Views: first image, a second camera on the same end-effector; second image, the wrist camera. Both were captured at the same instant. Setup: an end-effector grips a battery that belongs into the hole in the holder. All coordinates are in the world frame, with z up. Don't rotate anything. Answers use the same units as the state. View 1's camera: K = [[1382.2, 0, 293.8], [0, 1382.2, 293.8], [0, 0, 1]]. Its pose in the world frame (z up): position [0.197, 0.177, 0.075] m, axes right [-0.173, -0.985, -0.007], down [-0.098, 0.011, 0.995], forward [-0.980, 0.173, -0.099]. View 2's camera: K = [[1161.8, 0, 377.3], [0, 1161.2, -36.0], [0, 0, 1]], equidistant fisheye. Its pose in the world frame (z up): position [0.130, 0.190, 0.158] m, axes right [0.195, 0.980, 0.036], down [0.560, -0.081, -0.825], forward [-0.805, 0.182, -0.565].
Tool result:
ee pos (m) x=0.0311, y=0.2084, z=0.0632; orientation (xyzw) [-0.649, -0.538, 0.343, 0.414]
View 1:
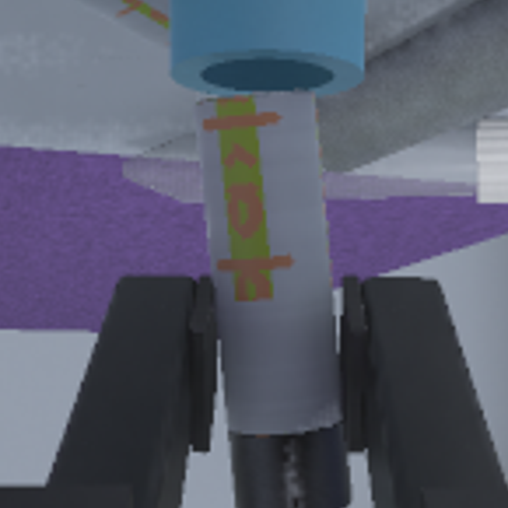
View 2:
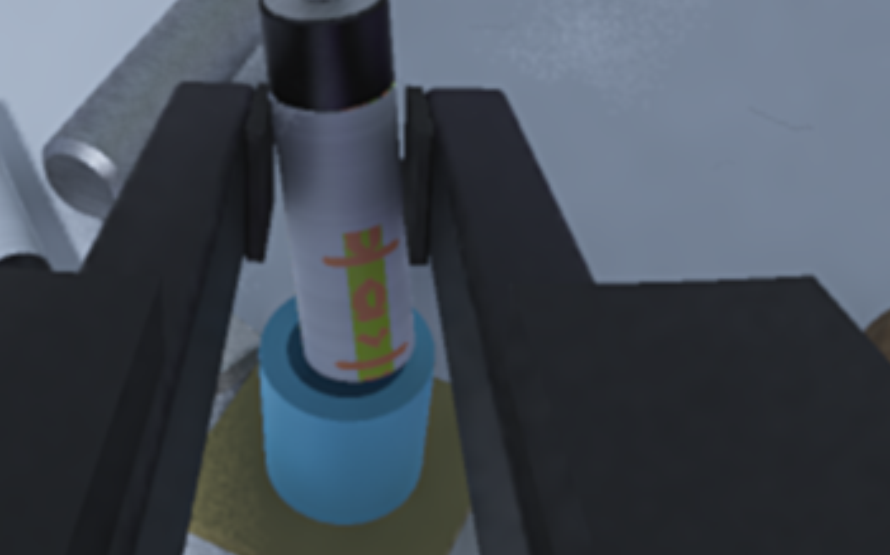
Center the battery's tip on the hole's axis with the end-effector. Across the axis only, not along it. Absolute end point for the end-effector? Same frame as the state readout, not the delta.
x=0.0294, y=0.2072, z=0.0632
